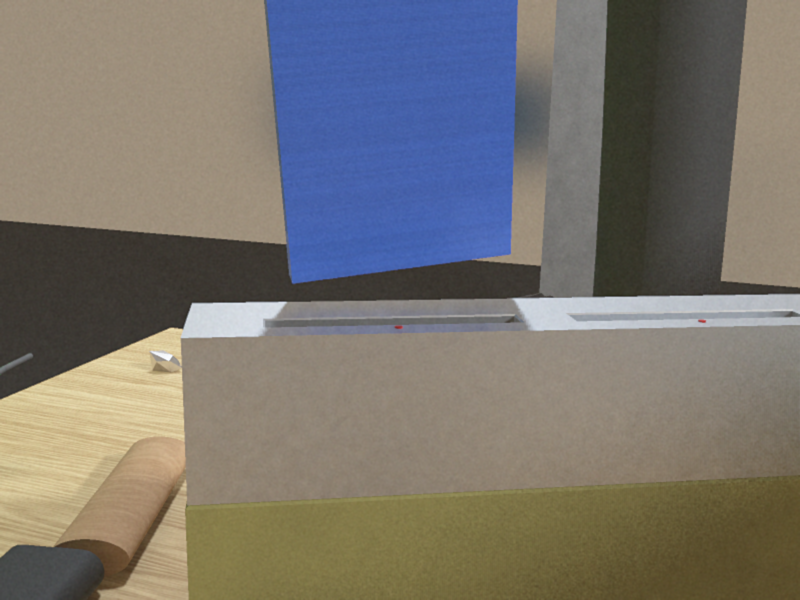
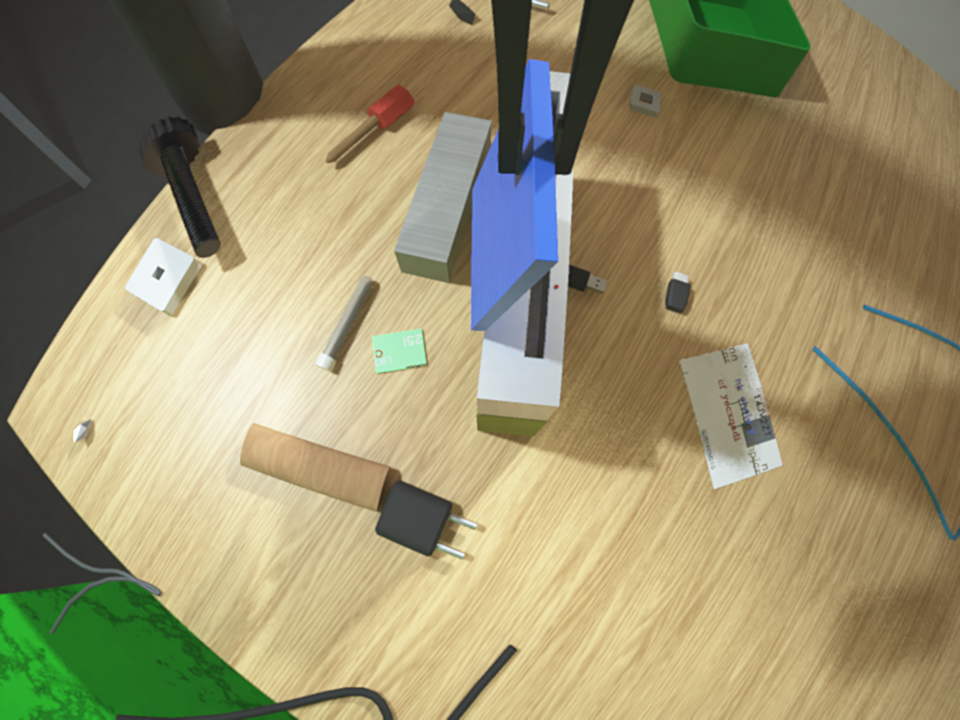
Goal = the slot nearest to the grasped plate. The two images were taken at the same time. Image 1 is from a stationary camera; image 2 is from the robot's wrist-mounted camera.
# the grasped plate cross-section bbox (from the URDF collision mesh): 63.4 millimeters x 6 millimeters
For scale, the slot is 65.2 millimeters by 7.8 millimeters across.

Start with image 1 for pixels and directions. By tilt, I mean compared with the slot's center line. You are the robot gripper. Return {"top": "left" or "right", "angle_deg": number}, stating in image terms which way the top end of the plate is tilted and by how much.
{"top": "left", "angle_deg": 3}

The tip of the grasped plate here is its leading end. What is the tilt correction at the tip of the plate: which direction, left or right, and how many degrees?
Left, 3°

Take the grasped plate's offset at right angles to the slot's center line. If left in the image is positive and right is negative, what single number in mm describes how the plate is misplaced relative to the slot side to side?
-2 mm

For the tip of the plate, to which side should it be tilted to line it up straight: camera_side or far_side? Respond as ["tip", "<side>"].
["tip", "camera_side"]

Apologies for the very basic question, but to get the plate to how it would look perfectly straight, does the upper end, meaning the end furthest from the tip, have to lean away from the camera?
Yes

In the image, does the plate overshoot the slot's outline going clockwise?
No.

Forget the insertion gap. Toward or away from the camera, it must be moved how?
Toward the camera

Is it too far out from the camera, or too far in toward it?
Too far out from the camera, 28 mm.
